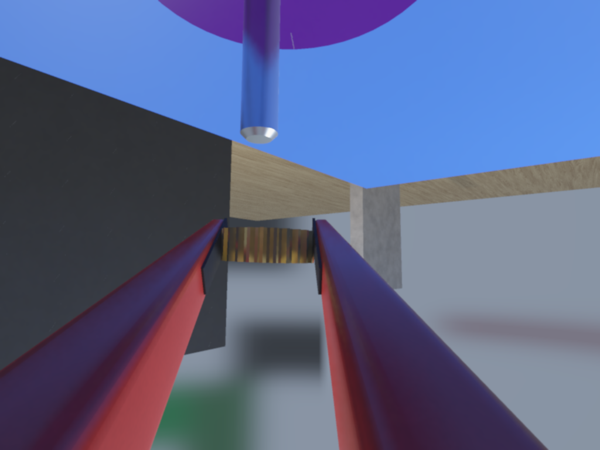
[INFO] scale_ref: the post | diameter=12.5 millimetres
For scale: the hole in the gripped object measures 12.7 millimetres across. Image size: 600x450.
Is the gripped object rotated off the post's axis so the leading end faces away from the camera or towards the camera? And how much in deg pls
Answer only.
2 deg towards
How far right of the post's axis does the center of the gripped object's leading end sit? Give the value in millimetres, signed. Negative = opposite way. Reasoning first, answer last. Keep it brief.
Leading end at x=268, y=230, post at x=258, y=139
Gap along the axis ≈ 29.6 mm
Pushed straight on, it lands at x=270, y=142
Its miss has a component of 11.5 px right
Scale that way ≈ 3.02 px/mm
Offset = 11.5 / 3.02 = 3.8 mm
So: 3.8
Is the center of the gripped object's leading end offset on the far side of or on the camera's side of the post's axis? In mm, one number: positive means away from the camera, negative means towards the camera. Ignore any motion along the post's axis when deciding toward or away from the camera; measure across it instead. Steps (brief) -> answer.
Leading end at x=268, y=230, post at x=258, y=139
Gap along the axis ≈ 29.6 mm
Pushed straight on, it lands at x=270, y=142
Its miss has a component of 2.6 px away from the camera
Scale that way ≈ 1.02 px/mm
Offset = 2.6 / 1.02 = 2.5 mm
So: 2.5
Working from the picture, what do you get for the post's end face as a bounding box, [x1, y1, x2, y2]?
[246, 135, 271, 143]
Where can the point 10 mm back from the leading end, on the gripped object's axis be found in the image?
x=267, y=261
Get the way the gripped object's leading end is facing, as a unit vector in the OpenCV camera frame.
[0.03, -1.00, 0.08]
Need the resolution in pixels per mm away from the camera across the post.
1.0
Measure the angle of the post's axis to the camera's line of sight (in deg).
70
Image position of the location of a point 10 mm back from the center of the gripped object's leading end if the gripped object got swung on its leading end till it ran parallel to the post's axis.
x=268, y=261
